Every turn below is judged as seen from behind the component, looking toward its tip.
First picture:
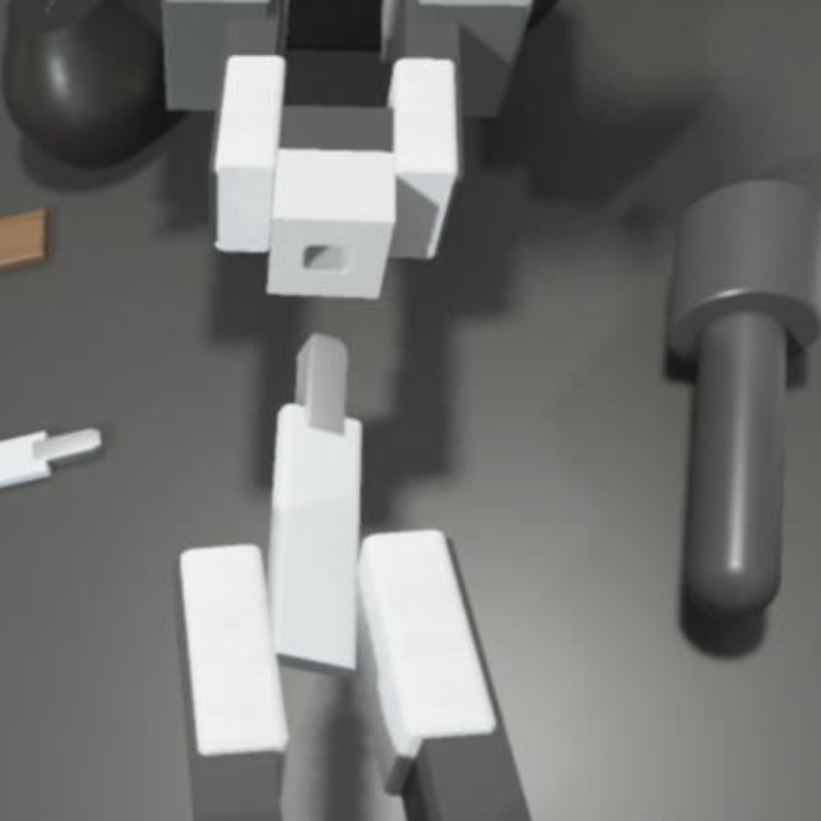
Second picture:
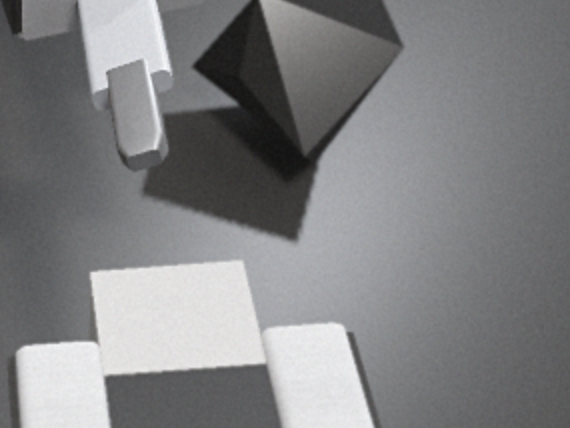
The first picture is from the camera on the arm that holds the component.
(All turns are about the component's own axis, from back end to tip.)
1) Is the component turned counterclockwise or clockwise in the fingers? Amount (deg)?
Clockwise, 17°
